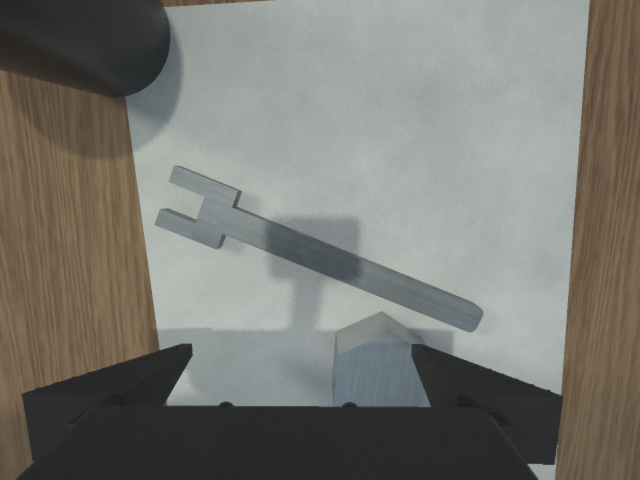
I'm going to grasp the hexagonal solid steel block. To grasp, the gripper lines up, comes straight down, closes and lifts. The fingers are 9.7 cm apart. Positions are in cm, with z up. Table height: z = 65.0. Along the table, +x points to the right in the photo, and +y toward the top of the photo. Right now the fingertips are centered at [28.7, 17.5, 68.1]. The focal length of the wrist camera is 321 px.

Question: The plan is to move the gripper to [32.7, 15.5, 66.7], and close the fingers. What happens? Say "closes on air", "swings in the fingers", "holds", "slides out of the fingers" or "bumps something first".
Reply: holds

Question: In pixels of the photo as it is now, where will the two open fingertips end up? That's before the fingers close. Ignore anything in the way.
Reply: [286, 374] and [483, 374]
